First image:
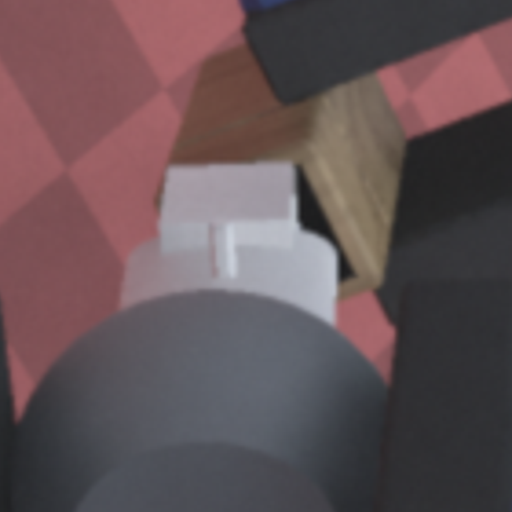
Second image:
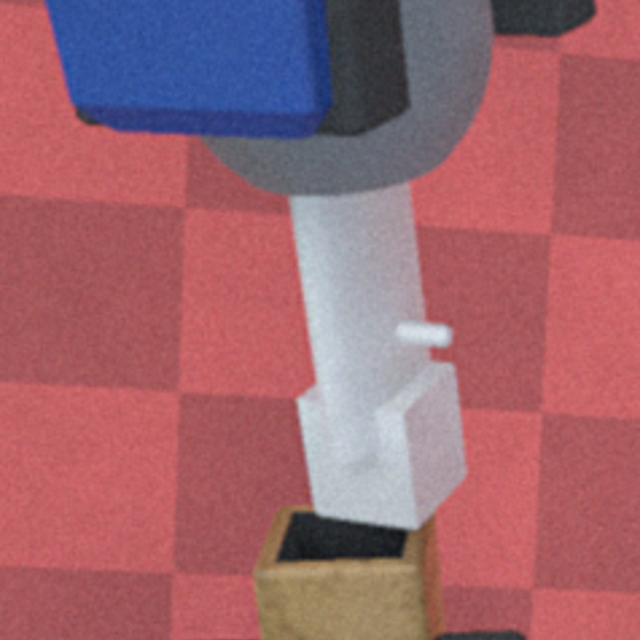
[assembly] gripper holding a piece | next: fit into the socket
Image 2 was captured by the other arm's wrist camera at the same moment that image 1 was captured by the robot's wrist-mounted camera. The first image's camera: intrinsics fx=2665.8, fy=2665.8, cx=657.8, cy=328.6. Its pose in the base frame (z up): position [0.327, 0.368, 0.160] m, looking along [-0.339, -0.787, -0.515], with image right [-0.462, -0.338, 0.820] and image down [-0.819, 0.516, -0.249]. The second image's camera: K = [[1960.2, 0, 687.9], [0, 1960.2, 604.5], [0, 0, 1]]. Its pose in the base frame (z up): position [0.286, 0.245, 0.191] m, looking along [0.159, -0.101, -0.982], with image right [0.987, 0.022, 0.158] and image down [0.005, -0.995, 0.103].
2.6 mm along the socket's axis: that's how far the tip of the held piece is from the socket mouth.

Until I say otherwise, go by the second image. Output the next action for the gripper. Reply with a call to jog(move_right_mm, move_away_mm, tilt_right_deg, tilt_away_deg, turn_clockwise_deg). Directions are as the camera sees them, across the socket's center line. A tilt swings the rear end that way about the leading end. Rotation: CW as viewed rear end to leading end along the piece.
jog(-3.5, 0.2, 2, 5, -22)

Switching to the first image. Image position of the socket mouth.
(268, 243)

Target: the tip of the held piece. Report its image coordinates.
(235, 218)

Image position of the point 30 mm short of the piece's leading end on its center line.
(214, 452)

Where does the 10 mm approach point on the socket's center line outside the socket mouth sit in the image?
(249, 315)

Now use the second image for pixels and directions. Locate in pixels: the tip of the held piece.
(392, 497)

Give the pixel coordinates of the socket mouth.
(346, 534)

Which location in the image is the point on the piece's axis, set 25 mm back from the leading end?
(346, 153)

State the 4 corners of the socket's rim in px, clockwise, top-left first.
(294, 512), (412, 507), (400, 557), (276, 562)

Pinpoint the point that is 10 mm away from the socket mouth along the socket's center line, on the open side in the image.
(331, 401)

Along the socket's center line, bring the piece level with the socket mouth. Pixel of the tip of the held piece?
(396, 530)

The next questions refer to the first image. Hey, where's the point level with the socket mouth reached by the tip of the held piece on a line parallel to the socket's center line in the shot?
(240, 200)

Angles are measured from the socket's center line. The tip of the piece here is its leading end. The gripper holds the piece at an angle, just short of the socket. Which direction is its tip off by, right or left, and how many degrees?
Left, 5 degrees
